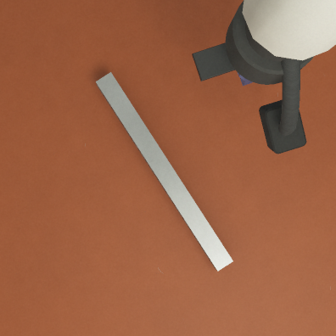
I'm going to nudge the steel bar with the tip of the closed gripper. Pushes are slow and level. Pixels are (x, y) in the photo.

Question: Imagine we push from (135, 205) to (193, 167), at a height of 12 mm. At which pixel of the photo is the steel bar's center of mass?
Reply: (163, 171)

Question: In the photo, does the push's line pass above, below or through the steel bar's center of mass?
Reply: Below it

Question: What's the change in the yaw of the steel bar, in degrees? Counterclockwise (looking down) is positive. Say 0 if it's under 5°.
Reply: 21
